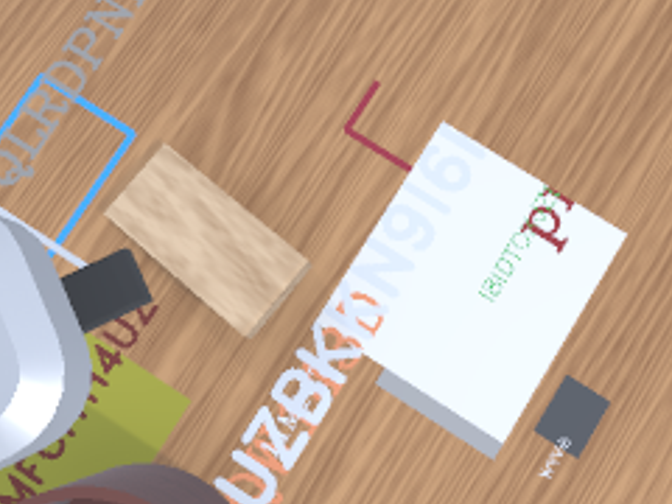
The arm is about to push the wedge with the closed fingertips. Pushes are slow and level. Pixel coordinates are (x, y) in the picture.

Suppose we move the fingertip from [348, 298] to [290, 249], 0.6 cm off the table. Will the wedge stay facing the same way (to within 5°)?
No
